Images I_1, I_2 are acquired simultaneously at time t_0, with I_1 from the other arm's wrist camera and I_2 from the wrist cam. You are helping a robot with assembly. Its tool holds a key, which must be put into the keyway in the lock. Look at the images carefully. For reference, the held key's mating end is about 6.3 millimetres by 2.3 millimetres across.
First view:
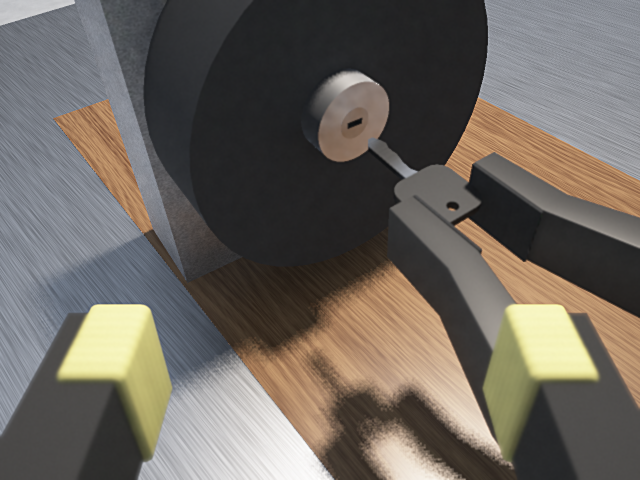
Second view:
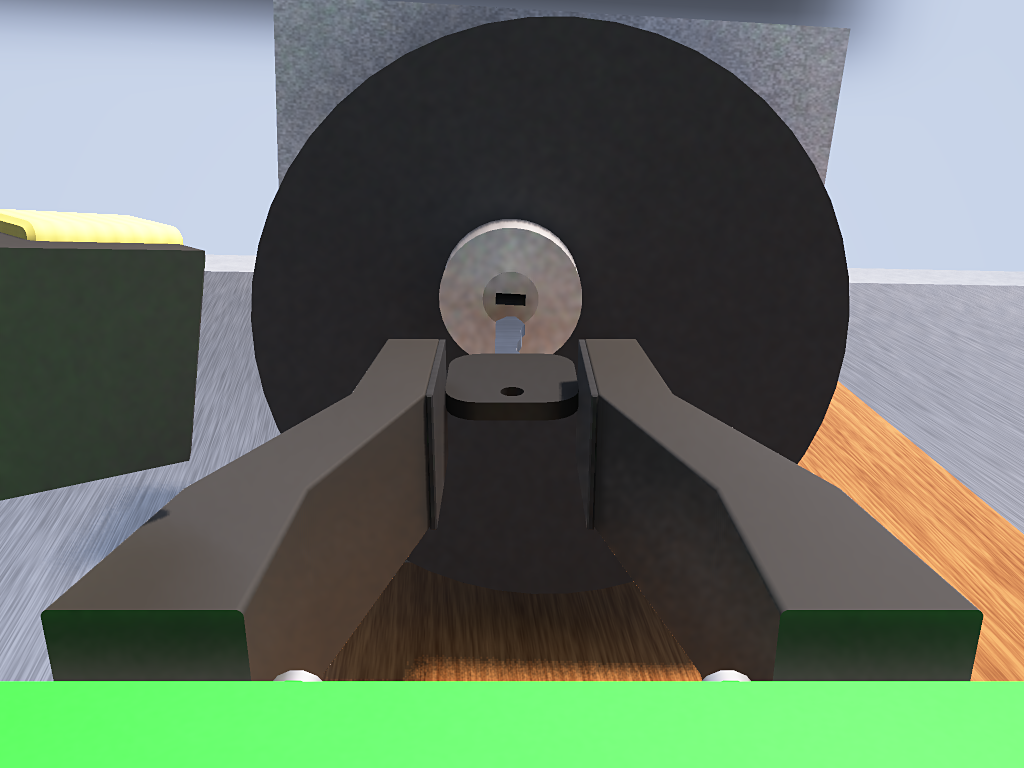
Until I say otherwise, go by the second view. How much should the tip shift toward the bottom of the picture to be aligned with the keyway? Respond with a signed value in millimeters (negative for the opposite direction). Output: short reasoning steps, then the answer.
Tip at [510, 321], keyway at [510, 299]
Gap along the axis ≈ 9.0 mm
Pushed straight in, it lands at [510, 310]
Its miss has a component of 11.3 px toward the bottom of the picture
Scale that way ≈ 4.42 px/mm
Offset = 11.3 / 4.42 = 2.6 mm
So: -2.6
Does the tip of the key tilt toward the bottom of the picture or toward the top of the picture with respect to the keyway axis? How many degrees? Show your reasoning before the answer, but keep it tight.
Tip at [510, 321]
30 mm back along its center line: [511, 374]
If it were straight, that would be at [510, 366]
The difference has a component of 8.0 px toward the bottom of the picture
At about 5.24 px/mm, that's 8.0 / 5.24 = 1.5 mm
Its back end leans asin(1.5 / 30) = 3° that way, so its tip points toward the top of the picture
So: Up, 3°
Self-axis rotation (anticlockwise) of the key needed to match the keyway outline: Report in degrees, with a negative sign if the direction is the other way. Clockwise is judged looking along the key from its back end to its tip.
-3
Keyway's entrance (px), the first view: [354, 123]
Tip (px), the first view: [370, 140]
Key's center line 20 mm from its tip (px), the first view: [406, 171]
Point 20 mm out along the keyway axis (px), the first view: [389, 150]
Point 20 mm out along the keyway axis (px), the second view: [510, 324]
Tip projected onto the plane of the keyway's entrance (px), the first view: [355, 129]
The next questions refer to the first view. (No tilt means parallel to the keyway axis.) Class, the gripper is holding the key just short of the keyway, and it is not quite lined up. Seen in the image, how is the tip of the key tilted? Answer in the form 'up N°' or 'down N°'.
up 2°
